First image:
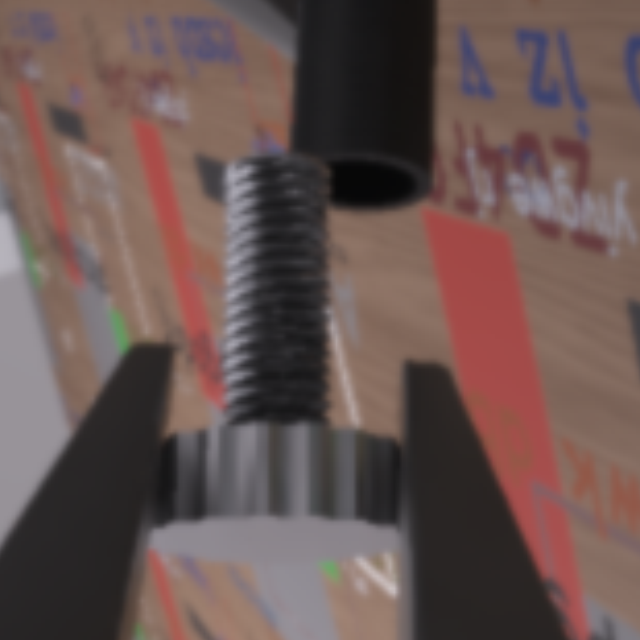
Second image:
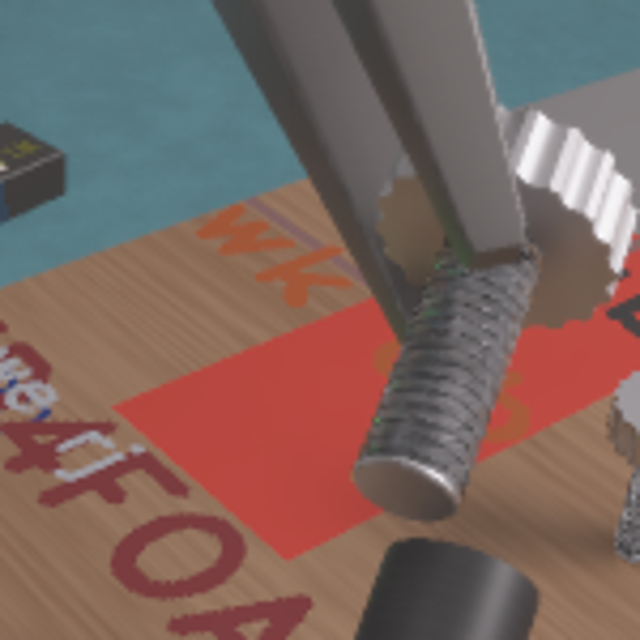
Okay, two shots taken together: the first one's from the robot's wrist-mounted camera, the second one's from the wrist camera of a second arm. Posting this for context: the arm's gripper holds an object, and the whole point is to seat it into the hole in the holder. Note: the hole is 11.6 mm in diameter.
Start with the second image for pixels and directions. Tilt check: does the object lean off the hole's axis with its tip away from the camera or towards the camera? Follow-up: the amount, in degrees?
4 degrees towards
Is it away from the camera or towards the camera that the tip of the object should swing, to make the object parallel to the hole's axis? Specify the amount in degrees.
4 degrees away
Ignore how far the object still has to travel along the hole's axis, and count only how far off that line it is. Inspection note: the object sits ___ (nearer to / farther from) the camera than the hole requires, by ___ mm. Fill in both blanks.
Nearer to, 8.1 mm
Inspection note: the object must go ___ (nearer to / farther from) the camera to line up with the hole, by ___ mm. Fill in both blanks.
Farther from, 8.1 mm
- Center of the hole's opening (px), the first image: (359, 183)
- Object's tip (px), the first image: (277, 169)
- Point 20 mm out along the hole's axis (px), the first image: (349, 377)
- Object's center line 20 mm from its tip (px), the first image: (277, 374)
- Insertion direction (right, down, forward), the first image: [0.10, -0.89, 0.45]
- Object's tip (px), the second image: (403, 493)
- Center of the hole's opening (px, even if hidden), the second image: (462, 578)
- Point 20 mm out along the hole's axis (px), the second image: (525, 391)
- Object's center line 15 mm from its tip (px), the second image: (455, 355)
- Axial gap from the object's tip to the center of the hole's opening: 2.3 mm
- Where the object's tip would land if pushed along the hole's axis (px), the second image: (395, 516)
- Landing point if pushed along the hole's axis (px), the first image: (279, 147)
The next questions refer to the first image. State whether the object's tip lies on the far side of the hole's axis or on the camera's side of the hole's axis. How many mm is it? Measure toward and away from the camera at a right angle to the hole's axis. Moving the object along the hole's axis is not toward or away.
7.5 mm to the camera's side
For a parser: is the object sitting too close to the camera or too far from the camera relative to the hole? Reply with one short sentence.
It is too close to the camera.
